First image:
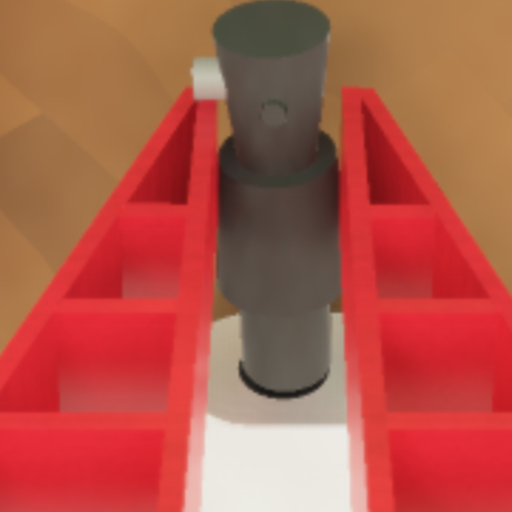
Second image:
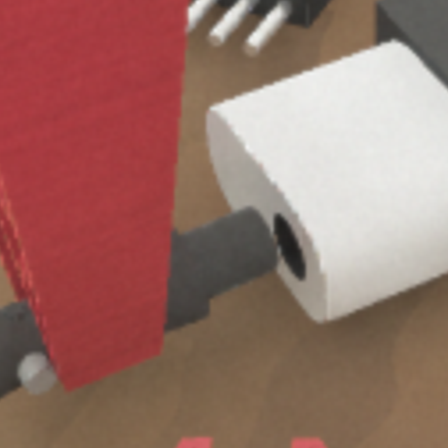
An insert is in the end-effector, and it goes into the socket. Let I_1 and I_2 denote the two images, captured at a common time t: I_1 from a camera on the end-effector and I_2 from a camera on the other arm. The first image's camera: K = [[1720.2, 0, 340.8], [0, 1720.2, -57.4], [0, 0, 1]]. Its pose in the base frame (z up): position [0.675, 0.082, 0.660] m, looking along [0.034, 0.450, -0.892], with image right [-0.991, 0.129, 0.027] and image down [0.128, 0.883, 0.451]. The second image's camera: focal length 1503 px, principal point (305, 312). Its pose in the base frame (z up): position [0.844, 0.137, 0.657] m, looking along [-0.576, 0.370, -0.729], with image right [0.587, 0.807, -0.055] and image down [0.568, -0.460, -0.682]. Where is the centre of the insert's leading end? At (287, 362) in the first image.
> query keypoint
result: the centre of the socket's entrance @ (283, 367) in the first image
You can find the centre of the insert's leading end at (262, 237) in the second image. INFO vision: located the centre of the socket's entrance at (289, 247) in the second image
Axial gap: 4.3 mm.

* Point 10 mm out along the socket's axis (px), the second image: (233, 269)
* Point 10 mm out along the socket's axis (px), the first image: (284, 305)
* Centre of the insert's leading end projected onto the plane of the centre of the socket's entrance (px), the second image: (286, 228)
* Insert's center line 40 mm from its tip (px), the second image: (30, 337)
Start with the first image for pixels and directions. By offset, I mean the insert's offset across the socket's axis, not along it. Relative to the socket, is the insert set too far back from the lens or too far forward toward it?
Too far forward toward the lens, 4 mm.
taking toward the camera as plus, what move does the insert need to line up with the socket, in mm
-4 mm
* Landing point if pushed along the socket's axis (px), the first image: (287, 388)
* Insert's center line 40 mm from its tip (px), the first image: (274, 91)
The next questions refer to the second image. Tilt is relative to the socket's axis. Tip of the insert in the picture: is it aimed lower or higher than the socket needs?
higher
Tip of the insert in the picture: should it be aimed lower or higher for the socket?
lower
